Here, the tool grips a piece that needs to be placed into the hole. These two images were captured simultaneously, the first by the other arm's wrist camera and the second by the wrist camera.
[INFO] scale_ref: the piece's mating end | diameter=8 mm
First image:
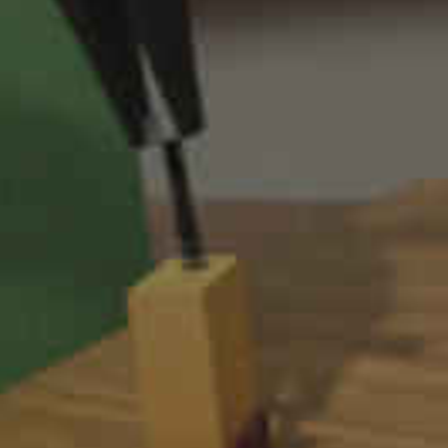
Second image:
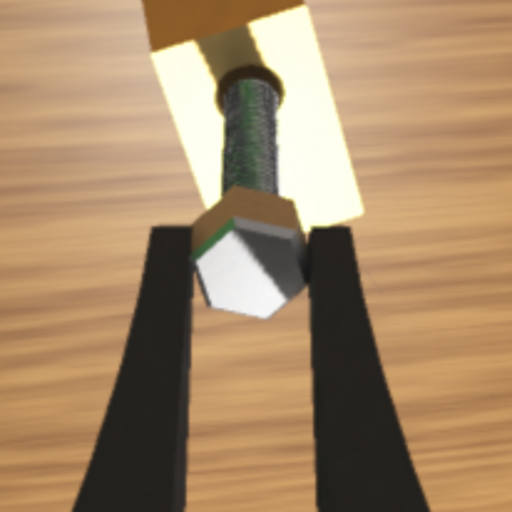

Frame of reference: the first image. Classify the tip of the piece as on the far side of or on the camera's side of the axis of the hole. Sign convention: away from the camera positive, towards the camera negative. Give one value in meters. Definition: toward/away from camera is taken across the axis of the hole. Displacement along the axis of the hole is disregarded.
0.000
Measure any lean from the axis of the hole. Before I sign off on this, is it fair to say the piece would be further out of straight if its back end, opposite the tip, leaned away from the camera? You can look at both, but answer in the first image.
Yes
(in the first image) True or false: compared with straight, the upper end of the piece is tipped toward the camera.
False
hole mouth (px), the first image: [194, 266]
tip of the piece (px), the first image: [193, 259]
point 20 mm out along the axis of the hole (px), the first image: [186, 200]
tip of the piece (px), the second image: [251, 102]
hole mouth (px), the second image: [249, 95]
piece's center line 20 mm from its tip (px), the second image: [251, 169]
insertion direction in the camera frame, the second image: [-0.15, -0.54, 0.83]
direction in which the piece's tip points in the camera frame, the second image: [0.00, -0.47, 0.88]
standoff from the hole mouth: 0.002 m
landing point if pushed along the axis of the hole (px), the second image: [248, 95]
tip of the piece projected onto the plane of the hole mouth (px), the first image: [194, 266]
